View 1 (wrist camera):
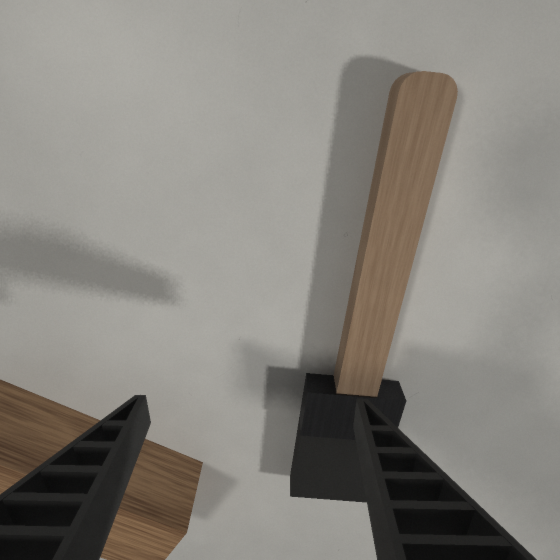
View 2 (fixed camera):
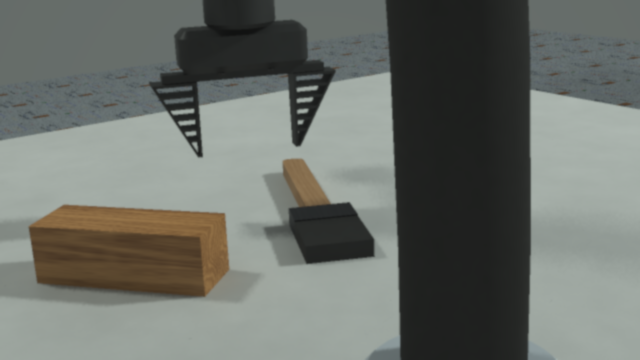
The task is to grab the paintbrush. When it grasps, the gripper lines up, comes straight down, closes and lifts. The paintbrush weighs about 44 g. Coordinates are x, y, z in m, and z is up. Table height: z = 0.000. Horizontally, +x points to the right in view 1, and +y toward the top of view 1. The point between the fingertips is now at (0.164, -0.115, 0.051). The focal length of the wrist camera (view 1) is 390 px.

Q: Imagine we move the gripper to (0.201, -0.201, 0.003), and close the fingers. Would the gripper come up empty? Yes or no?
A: No
